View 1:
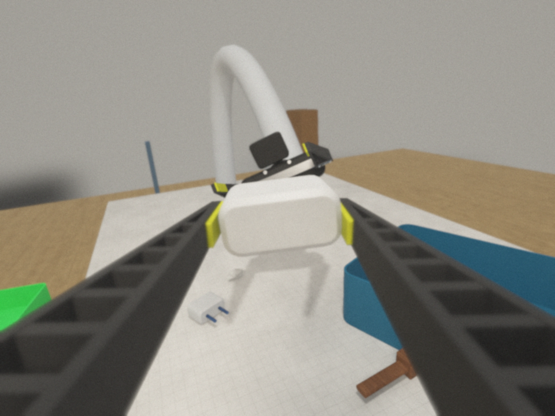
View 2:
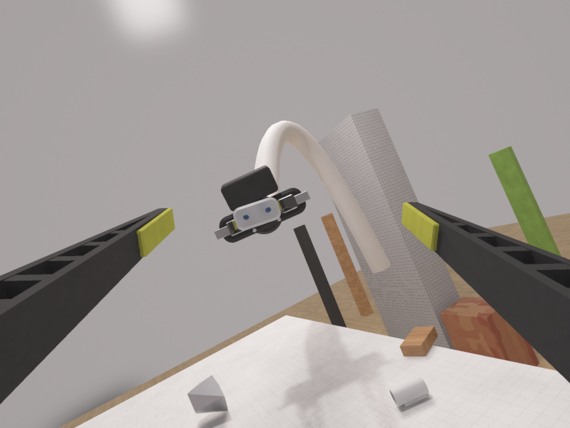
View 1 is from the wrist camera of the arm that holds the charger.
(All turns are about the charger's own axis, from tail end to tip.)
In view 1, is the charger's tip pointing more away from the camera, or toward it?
away

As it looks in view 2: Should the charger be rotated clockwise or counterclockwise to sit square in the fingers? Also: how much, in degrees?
5° counterclockwise

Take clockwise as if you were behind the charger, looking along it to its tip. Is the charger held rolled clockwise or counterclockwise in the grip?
counterclockwise

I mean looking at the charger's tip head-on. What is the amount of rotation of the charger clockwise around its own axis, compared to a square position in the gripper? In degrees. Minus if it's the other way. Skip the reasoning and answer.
5
